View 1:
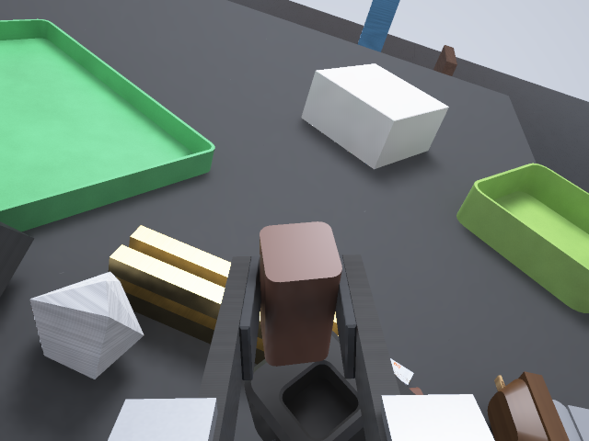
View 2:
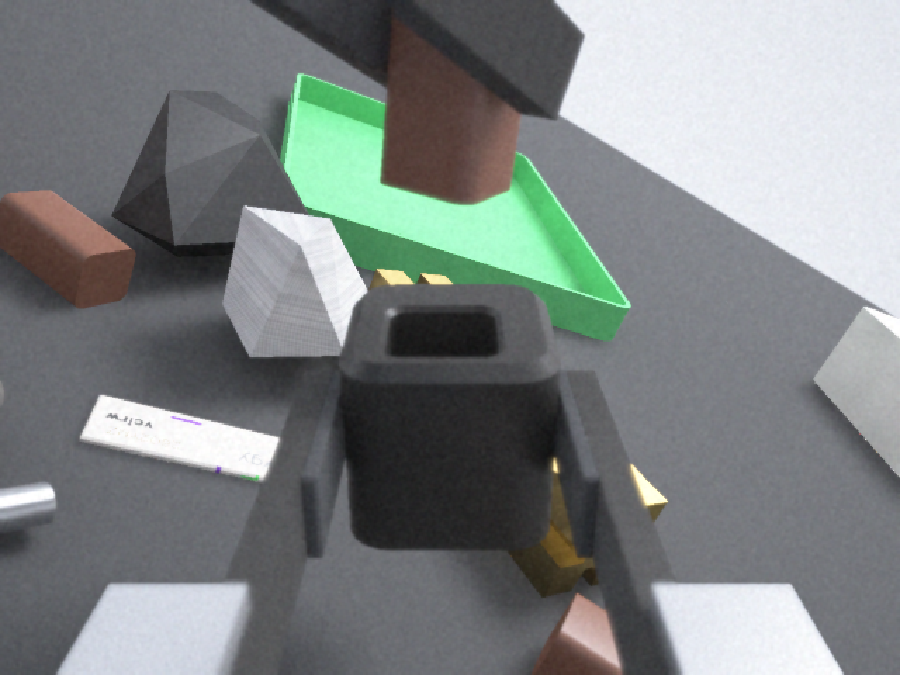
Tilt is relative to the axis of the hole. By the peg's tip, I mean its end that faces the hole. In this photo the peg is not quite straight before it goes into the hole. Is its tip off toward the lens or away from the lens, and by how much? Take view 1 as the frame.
Toward the lens, 5°
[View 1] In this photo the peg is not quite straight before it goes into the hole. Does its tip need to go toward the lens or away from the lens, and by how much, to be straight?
Away from the lens, 5°
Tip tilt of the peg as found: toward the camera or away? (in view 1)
As found, the tip is tilted 5° toward the camera.
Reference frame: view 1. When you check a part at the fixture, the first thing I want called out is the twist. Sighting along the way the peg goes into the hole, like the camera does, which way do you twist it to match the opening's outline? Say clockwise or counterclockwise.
counterclockwise
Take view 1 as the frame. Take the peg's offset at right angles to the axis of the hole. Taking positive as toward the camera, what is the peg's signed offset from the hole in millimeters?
-10.8 mm
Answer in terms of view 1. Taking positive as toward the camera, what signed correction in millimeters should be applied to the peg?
+10.8 mm
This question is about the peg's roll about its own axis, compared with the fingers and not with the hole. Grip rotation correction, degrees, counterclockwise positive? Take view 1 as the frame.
-8°
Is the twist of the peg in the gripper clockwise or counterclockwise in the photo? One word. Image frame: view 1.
counterclockwise
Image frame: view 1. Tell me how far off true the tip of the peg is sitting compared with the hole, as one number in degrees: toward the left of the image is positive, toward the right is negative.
5°
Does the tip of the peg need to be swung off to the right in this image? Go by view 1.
Yes.
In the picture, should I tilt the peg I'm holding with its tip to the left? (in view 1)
No
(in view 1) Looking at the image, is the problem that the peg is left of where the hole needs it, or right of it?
It's left of it.
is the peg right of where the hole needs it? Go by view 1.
no
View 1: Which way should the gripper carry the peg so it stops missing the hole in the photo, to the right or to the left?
It should carry it to the right.
